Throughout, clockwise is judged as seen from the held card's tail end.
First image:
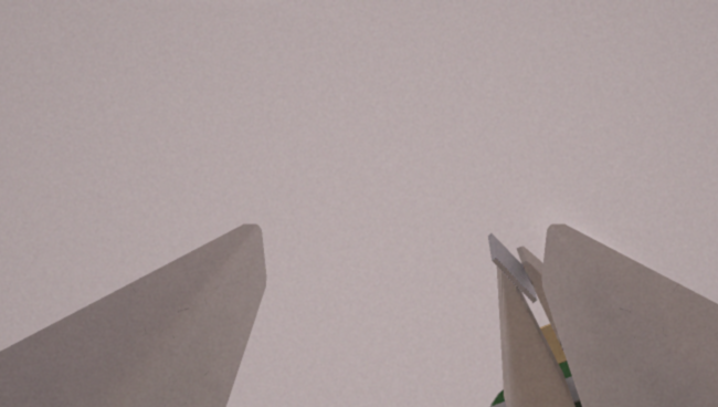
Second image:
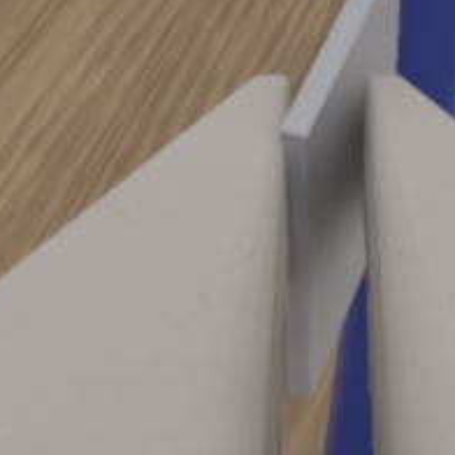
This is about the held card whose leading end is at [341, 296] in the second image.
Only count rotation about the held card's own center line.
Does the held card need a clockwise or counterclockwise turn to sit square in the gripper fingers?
Counterclockwise
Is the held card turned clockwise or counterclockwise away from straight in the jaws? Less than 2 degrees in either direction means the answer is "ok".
Clockwise
